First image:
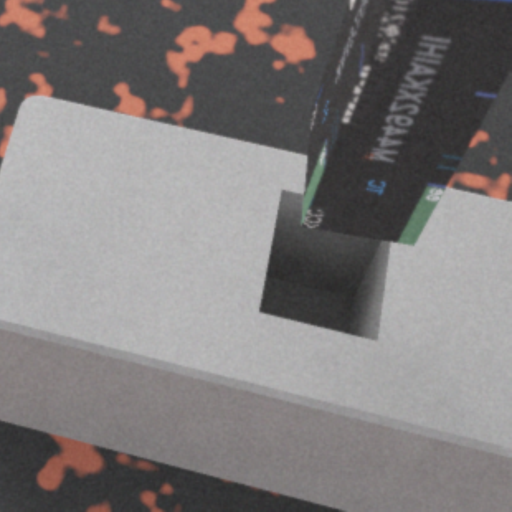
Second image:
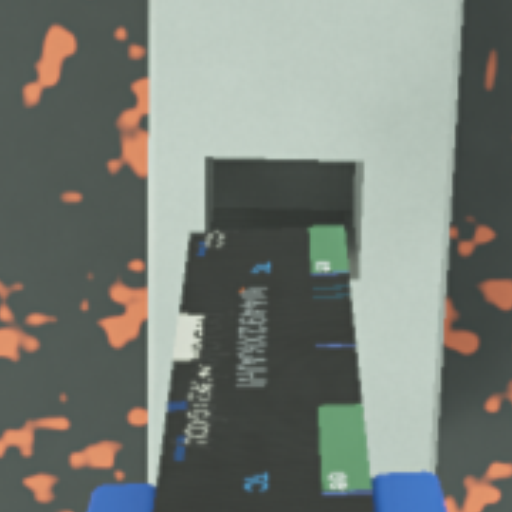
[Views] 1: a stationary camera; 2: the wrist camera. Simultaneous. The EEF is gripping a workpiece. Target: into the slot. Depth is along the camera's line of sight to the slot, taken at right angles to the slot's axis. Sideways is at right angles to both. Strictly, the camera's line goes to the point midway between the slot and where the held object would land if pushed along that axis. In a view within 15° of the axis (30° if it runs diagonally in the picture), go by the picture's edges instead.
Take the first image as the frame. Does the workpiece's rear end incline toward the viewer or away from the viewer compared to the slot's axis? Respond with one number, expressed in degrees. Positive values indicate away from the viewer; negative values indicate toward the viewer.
-1
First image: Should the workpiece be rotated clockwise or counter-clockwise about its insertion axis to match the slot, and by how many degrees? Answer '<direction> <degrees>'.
clockwise 4
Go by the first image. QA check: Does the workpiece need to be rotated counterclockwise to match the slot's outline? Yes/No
No
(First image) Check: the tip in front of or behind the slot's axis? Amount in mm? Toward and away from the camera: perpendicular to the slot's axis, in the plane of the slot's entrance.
1.3 mm behind
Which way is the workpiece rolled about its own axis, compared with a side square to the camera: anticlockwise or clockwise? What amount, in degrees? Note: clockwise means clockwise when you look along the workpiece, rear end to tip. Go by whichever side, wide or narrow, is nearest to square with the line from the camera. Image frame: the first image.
16° anticlockwise
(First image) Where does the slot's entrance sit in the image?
(328, 262)
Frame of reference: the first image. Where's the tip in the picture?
(360, 176)
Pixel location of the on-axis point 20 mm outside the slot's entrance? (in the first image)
(358, 193)
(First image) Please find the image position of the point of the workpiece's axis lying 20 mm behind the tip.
(397, 93)
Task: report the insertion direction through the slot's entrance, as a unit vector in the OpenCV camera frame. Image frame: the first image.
[0.00, 0.54, 0.84]
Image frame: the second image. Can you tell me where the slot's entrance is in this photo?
(283, 219)
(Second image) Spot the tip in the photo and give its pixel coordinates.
(269, 284)
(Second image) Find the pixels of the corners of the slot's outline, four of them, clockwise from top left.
(205, 156), (364, 161), (359, 280), (203, 276)
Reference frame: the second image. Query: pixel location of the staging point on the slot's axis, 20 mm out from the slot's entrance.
(281, 275)
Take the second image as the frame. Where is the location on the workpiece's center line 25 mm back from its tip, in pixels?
(269, 371)
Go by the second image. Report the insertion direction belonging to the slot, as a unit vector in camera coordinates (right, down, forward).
[0.02, -0.31, 0.95]
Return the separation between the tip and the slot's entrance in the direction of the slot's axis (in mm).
22.1
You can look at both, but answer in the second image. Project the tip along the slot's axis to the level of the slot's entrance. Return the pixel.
(272, 221)
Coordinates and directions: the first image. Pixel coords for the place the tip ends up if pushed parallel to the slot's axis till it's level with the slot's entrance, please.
(327, 254)
